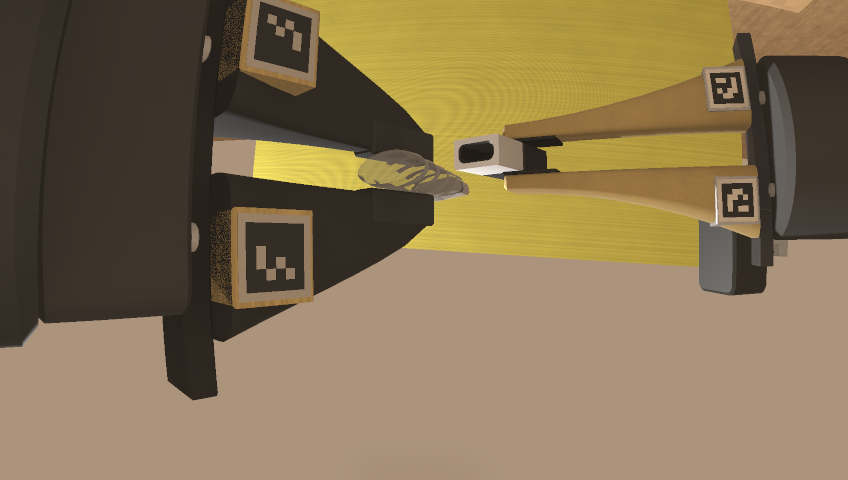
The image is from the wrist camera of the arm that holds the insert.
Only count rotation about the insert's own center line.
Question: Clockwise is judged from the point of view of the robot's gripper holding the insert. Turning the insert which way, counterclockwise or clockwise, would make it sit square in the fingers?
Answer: clockwise
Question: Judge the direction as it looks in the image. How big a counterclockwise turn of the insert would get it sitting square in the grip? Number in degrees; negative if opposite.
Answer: -10
